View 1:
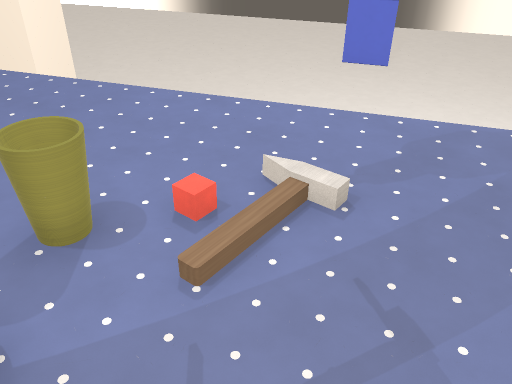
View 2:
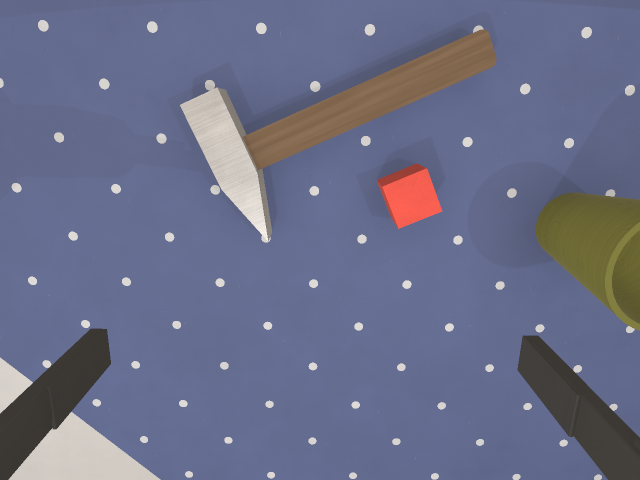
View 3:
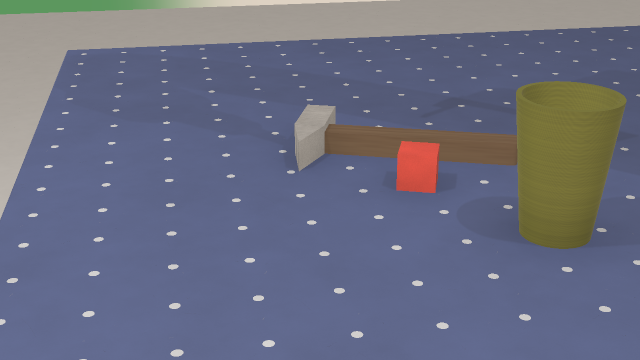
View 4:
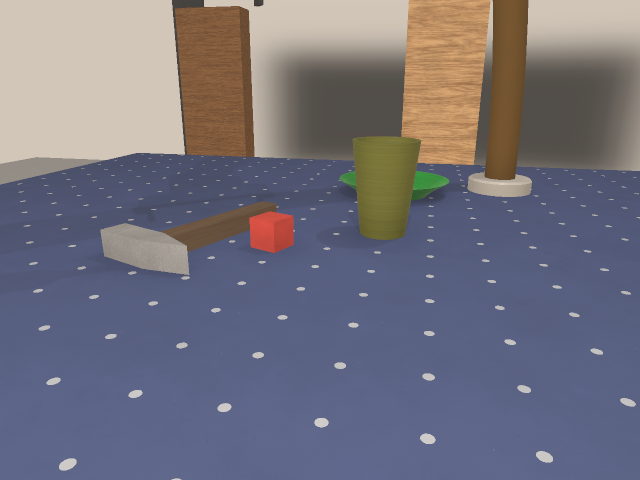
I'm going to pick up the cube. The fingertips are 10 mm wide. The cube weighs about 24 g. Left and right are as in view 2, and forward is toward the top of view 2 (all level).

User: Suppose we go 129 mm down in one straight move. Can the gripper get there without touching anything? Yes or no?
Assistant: Yes
